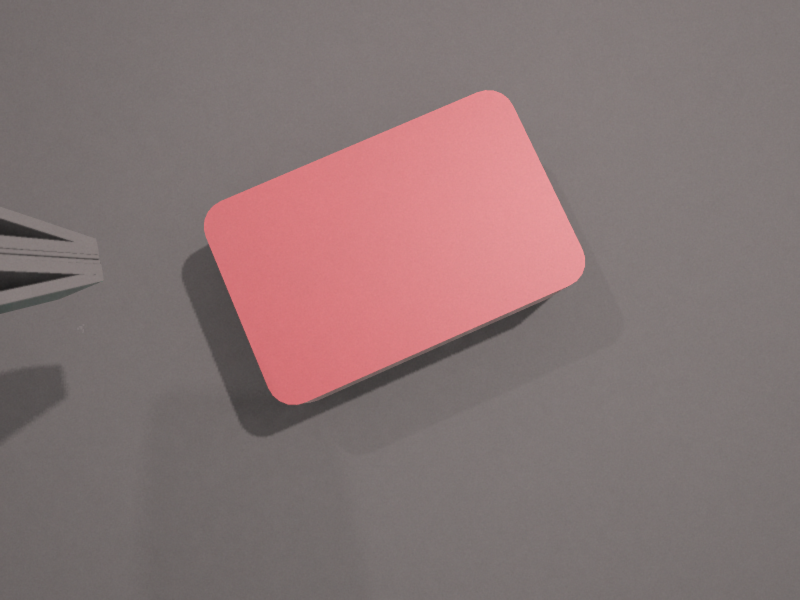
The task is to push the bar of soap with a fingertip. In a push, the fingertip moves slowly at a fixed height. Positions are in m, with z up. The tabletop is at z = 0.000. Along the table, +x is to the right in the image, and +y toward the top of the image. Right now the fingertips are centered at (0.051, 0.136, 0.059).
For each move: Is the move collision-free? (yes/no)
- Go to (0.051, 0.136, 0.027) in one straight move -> yes
